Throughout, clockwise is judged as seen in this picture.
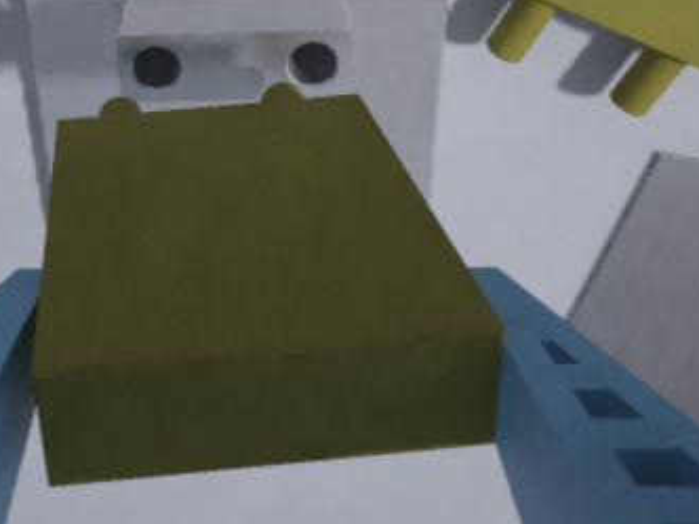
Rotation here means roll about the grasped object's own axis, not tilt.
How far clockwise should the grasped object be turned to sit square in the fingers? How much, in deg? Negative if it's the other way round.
0
